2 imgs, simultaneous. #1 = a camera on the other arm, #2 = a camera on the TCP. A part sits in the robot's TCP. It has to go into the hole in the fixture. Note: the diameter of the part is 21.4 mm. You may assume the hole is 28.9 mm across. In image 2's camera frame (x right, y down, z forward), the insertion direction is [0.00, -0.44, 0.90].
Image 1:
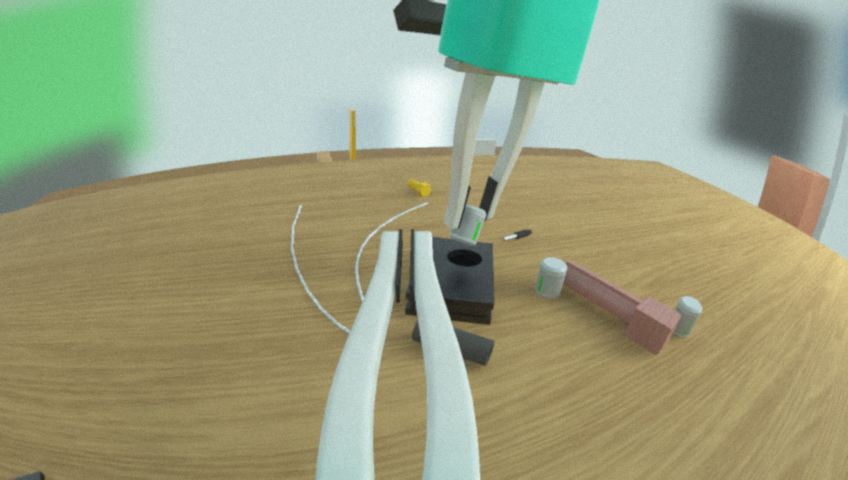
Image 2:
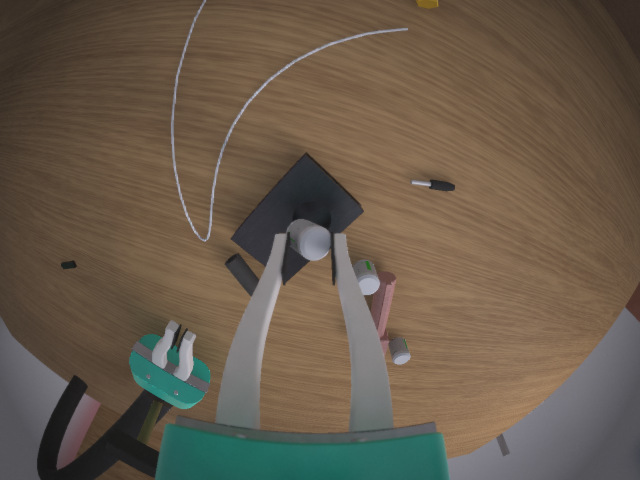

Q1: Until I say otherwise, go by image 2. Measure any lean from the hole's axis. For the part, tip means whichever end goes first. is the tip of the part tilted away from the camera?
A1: yes
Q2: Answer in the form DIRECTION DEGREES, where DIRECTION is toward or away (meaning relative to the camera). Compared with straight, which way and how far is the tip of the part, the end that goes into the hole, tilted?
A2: away 13.5
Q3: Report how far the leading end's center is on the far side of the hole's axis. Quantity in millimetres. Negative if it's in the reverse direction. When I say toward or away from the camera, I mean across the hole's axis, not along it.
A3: 4.4
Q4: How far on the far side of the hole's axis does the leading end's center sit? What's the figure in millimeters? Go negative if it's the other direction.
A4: 4.4
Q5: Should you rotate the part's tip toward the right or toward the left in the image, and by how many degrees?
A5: Toward the right, 26.0°
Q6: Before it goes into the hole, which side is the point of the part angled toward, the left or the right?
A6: It's angled toward the left.
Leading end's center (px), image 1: [461, 242]
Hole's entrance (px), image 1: [464, 257]
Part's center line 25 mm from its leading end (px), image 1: [472, 211]
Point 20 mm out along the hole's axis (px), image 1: [467, 235]
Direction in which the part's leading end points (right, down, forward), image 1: [-0.33, 0.94, 0.05]
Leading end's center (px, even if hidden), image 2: [299, 233]
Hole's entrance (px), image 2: [311, 219]
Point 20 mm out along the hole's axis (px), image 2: [310, 230]
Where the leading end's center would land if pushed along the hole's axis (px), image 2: [300, 223]
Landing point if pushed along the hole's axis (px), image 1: [459, 261]
